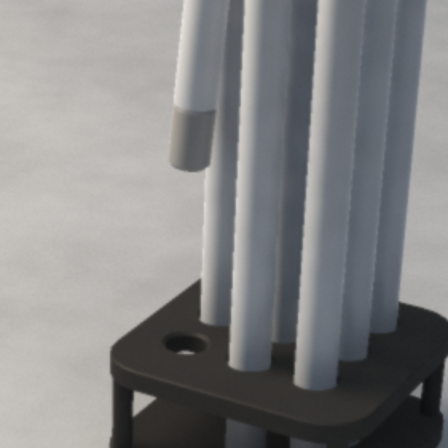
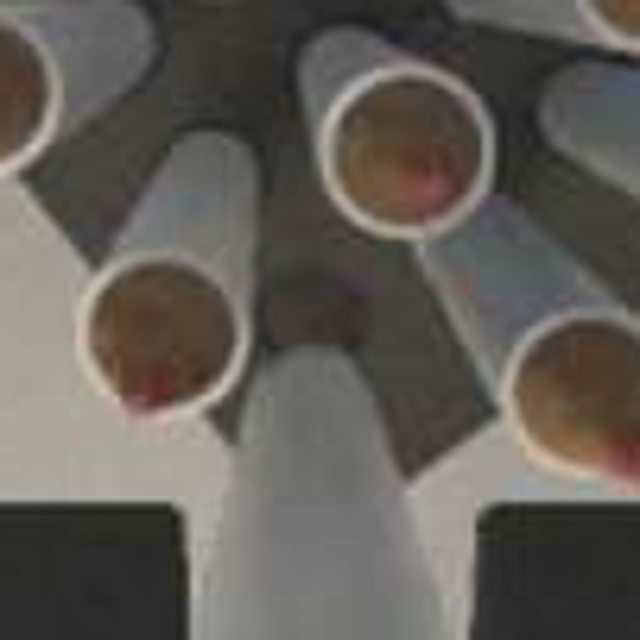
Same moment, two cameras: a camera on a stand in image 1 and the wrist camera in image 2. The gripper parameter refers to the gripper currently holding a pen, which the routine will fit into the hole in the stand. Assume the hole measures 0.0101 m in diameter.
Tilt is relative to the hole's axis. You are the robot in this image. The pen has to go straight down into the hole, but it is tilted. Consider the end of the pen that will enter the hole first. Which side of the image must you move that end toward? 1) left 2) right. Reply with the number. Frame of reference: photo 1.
2
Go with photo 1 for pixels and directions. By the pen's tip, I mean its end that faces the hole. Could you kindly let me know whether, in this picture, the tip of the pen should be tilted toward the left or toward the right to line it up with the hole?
The tip should be tilted toward the right.
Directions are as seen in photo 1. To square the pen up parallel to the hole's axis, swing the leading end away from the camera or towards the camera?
Away
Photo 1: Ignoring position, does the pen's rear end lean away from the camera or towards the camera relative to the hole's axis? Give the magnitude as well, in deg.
Away, 3°
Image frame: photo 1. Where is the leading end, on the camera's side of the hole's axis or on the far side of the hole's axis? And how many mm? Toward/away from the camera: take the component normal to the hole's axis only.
Far side, 0.8 mm
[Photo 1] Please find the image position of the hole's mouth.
(186, 342)
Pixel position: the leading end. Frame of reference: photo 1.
(188, 166)
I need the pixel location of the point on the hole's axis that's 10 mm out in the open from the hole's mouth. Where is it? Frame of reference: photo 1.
(187, 303)
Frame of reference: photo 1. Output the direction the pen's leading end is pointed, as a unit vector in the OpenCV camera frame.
[-0.11, 0.86, 0.49]
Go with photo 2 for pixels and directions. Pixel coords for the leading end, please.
(311, 403)
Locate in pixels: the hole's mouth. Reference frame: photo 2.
(313, 317)
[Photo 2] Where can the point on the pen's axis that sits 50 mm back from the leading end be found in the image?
(313, 486)
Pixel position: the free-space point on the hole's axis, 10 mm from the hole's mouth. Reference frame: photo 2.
(315, 332)
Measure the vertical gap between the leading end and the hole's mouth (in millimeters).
43.6 mm
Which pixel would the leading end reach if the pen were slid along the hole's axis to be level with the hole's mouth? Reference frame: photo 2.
(303, 321)
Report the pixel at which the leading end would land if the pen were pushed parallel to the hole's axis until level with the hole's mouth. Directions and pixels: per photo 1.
(183, 340)
